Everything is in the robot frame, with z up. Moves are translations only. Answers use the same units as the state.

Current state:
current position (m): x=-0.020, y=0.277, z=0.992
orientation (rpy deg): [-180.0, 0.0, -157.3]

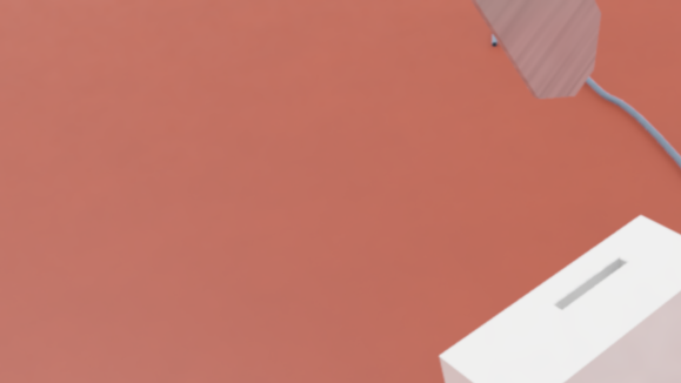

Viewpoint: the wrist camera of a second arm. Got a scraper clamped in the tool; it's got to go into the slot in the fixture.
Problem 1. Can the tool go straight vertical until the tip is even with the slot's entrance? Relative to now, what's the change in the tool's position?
x=0.000, y=0.000, z=-0.051
